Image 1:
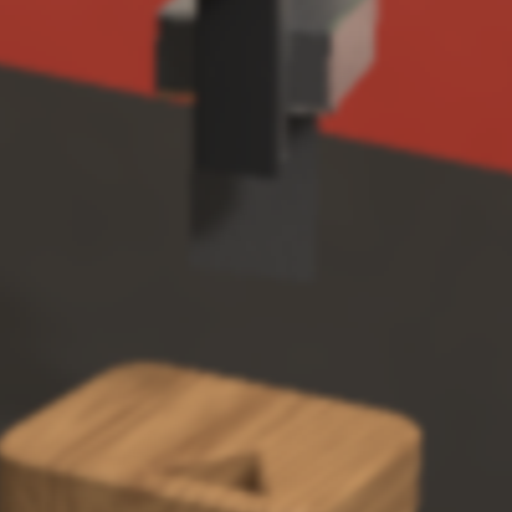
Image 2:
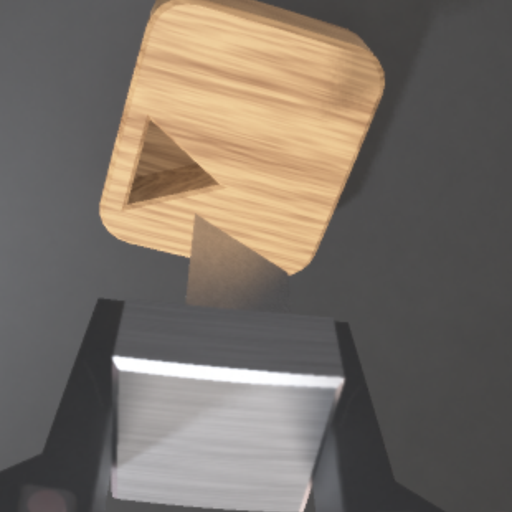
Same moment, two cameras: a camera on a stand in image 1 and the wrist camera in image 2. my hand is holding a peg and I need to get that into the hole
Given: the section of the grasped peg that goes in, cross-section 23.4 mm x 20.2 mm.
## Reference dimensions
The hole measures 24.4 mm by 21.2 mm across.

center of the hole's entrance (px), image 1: [223, 469]

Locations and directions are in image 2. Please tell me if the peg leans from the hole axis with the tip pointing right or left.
right

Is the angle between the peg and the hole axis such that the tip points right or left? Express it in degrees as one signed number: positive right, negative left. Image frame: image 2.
3
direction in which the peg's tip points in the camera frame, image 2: [-0.02, -0.43, 0.90]
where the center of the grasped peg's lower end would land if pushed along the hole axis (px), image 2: [218, 184]
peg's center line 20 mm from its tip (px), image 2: [220, 327]
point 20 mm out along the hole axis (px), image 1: [227, 366]

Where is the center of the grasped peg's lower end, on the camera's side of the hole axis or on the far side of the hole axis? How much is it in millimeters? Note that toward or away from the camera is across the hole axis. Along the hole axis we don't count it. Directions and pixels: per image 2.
3.0 mm to the far side

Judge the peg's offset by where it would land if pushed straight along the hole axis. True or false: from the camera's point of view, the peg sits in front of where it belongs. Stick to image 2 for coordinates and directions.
False
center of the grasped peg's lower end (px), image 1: [261, 262]
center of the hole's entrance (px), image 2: [165, 172]
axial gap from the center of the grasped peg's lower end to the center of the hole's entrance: 36.0 mm
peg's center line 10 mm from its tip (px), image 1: [262, 210]
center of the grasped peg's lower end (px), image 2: [222, 265]

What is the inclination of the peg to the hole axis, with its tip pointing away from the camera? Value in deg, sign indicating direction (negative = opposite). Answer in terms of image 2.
1

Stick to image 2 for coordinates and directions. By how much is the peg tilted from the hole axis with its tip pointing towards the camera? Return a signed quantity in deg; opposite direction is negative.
-1
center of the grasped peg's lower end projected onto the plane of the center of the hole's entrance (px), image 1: [253, 446]
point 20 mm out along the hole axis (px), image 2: [161, 212]
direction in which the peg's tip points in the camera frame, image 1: [-0.04, 0.88, 0.46]

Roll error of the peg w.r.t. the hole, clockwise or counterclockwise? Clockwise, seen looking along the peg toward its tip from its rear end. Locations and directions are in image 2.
counterclockwise

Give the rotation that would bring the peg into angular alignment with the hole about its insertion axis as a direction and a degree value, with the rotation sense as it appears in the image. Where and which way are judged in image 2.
clockwise 10 deg

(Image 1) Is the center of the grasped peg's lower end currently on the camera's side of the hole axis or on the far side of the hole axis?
far side

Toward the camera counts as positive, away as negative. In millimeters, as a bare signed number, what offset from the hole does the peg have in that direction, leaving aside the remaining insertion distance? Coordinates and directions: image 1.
-12.4
